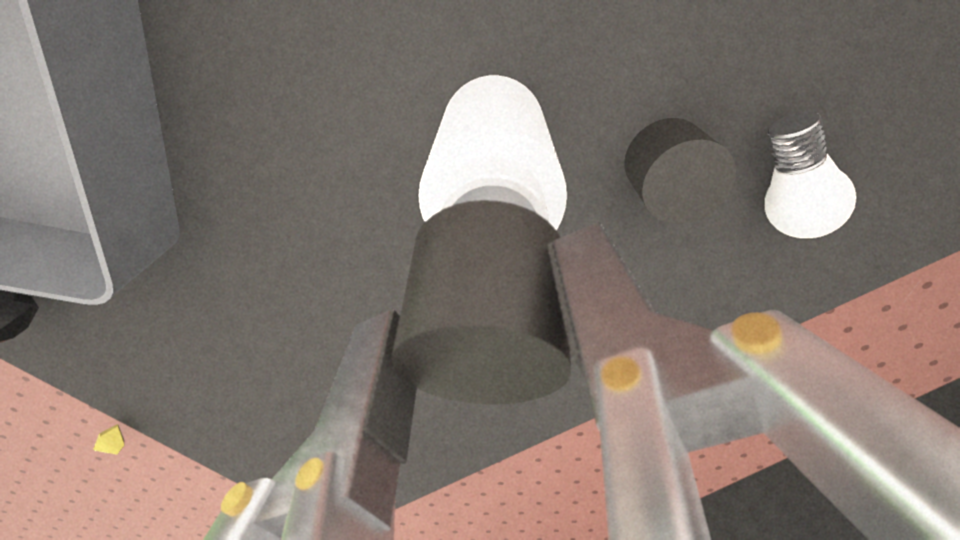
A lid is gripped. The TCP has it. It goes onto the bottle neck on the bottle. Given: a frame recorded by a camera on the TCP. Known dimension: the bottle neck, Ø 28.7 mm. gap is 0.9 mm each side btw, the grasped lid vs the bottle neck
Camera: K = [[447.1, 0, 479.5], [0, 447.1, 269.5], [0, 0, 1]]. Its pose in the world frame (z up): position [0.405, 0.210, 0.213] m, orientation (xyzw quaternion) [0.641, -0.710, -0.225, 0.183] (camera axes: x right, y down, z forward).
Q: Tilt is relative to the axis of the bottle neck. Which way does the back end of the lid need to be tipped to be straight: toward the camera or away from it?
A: The back end needs to be tipped toward the camera.

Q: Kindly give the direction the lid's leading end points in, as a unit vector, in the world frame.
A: [0.32, -0.07, -0.94]

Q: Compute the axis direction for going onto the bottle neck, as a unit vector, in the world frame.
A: [0.00, 0.00, -1.00]

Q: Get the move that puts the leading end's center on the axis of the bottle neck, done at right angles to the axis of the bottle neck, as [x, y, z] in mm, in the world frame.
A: [-1.5, -0.5, 0.0]

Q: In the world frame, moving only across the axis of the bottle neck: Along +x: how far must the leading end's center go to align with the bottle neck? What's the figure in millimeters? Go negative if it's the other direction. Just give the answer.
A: -1.5

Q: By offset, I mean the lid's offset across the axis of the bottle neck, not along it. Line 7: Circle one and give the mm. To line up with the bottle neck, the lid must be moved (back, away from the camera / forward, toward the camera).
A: Back, away from the camera, 1.4 mm

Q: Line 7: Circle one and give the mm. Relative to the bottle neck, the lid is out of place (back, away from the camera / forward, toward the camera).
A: Forward, toward the camera, 1.4 mm

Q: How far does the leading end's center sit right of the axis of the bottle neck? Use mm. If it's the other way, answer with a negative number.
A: -0.7

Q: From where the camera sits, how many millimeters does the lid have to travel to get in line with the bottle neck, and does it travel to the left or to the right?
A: 0.7 mm, to the right

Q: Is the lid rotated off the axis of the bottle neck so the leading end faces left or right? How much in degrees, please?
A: 2° right

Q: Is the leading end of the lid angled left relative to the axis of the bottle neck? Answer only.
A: no
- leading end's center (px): (488, 252)
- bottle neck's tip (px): (492, 229)
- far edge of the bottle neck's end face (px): (491, 274)
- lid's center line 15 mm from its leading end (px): (484, 309)
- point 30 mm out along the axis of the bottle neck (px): (491, 302)
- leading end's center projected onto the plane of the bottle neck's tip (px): (489, 224)
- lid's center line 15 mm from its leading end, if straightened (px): (487, 292)
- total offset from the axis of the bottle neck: 1.6 mm
